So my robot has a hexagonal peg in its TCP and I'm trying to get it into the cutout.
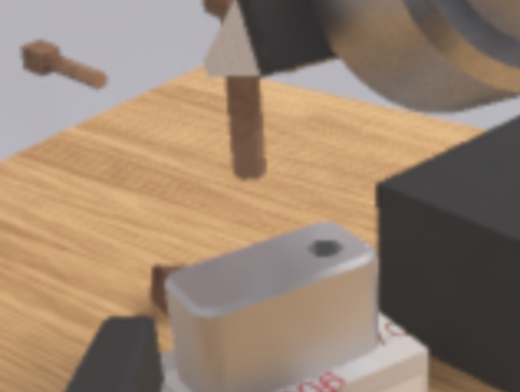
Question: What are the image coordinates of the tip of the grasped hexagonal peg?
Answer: (250, 173)
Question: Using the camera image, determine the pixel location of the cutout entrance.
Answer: (325, 248)
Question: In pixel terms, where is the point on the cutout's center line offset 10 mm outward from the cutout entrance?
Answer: (323, 217)
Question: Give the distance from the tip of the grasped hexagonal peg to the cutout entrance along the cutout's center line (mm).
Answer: 7
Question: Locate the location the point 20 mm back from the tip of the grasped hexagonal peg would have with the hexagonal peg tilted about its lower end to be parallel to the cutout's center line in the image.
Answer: (245, 114)
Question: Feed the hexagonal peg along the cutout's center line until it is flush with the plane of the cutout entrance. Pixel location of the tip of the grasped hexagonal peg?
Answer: (251, 193)
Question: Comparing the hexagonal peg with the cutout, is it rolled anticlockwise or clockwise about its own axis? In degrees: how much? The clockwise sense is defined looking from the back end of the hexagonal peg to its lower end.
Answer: Hard to tell from this view: somewhere between 4 degrees clockwise and 39 degrees anticlockwise. I'd look again from closer, or from another side.
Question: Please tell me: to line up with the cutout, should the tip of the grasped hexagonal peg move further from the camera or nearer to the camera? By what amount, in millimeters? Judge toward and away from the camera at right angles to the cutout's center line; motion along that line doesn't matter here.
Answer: 38 mm nearer
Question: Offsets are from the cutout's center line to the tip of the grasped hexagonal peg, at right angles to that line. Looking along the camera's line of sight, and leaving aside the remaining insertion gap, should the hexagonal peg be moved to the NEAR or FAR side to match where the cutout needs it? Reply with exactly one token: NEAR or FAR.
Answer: NEAR
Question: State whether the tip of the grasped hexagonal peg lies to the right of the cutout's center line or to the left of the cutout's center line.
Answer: Left
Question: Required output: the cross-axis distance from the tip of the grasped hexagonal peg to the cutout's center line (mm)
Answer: 43
